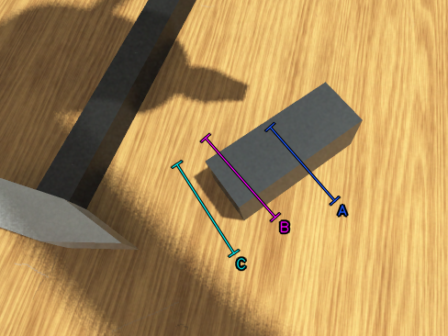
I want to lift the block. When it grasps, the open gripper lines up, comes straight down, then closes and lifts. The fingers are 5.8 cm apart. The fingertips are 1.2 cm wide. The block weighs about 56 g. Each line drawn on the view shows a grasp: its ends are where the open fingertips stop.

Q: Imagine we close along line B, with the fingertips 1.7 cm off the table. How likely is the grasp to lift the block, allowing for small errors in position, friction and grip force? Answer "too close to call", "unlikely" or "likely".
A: likely
